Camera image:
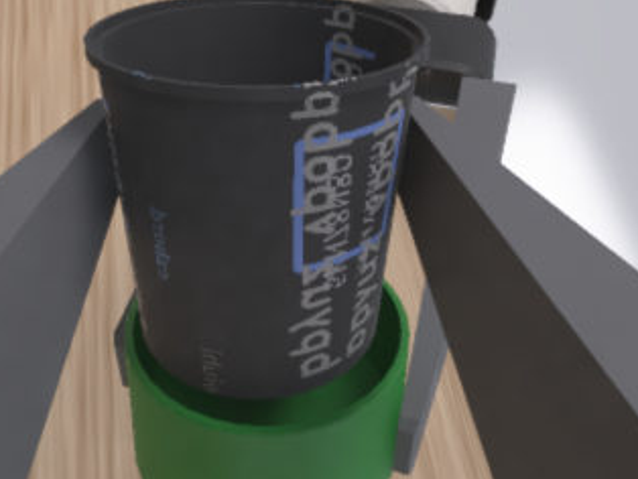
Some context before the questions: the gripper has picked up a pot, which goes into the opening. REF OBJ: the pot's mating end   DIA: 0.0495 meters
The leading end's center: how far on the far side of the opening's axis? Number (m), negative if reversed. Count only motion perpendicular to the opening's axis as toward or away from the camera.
0.002

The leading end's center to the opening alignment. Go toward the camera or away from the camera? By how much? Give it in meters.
toward, 0.002 m

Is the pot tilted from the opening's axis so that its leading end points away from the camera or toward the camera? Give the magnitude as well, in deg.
toward, 0.2°
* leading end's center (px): (260, 306)
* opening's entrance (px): (267, 314)
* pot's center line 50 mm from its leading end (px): (259, 87)
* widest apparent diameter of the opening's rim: 268 px
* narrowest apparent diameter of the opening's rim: 187 px
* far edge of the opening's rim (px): (267, 238)
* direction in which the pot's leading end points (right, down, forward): [-0.01, 0.93, 0.36]
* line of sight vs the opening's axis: 49.6°
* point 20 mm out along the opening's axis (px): (268, 234)
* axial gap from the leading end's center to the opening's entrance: 0.000 m
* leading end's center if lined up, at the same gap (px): (267, 313)
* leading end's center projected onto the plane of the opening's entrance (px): (260, 307)
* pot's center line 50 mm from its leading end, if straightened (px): (260, 88)
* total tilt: 0.4°
